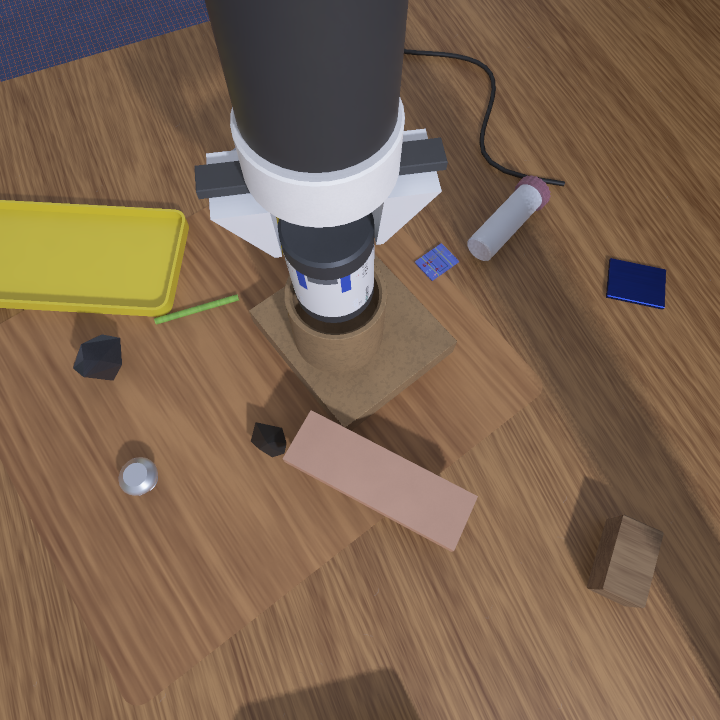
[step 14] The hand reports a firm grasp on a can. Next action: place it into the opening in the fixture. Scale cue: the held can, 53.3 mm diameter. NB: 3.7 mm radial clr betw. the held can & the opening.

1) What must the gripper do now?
Tilt the can's back end 2° to the far side, pivoting on its lower end. Then guide it straight in.
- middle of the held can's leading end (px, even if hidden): [334, 288]
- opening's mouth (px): [335, 292]
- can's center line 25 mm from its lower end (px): [332, 270]
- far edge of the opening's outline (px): [333, 255]
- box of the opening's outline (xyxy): [292, 255, 379, 332]
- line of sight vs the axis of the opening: 29°
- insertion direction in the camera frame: [-0.01, 0.37, 0.93]
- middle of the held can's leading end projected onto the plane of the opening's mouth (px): [335, 294]
